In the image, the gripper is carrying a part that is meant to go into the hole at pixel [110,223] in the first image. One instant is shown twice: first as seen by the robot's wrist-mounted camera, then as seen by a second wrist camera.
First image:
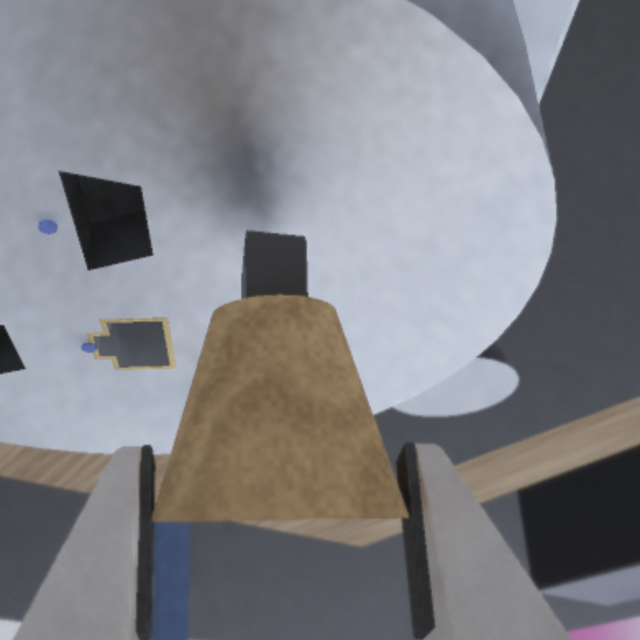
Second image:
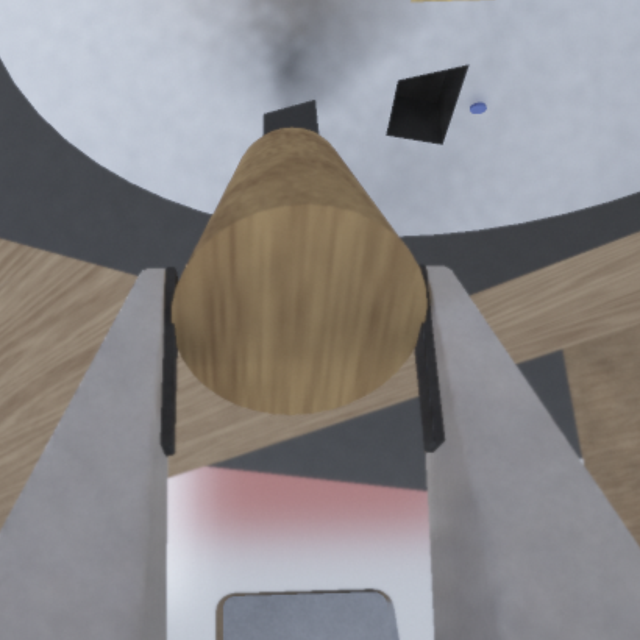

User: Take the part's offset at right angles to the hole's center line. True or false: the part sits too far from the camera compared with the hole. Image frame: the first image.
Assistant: False

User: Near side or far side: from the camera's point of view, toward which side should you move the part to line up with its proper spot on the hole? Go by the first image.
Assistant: Far side

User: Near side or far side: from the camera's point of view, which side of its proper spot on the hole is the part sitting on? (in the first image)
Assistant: Near side

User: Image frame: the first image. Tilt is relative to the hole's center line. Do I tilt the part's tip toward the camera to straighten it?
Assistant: No.

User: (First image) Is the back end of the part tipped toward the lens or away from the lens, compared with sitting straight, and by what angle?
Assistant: Away from the lens, 18°

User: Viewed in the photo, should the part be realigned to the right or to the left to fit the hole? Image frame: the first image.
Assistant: Left

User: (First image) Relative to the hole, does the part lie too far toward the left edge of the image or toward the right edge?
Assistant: It lies too far toward the right edge.
